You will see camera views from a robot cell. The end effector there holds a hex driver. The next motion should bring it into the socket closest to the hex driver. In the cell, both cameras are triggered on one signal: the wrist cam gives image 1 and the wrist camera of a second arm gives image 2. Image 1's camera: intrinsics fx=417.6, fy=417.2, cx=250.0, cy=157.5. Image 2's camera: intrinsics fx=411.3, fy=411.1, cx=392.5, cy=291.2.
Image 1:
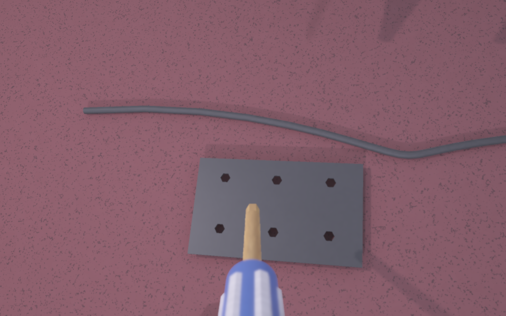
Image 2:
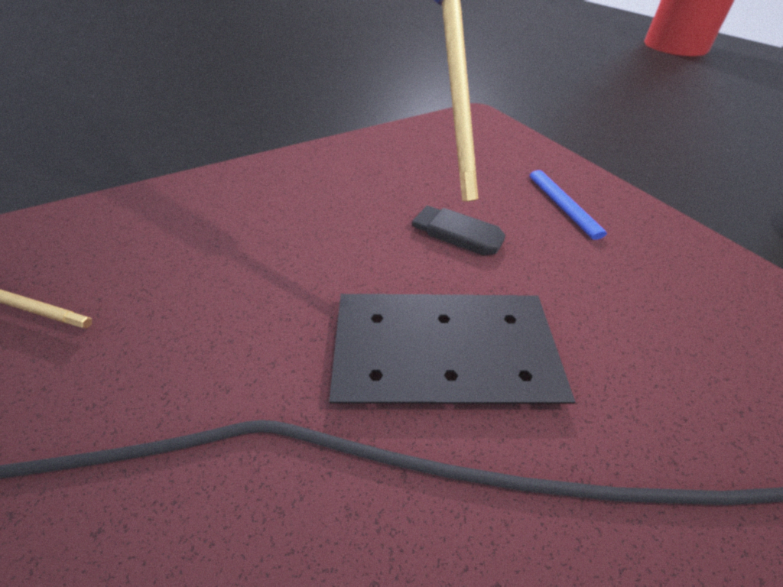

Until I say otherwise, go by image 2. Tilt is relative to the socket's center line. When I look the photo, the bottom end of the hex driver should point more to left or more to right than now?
left
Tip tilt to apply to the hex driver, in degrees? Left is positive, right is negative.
+16°
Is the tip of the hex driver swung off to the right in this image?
Yes.
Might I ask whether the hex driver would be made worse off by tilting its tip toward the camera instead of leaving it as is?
Yes
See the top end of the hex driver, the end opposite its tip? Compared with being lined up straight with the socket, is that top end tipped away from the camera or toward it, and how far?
Away from the camera, 27 degrees.
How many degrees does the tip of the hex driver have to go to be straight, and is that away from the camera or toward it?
27°, away from the camera
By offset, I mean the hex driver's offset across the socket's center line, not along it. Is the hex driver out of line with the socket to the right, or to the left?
right
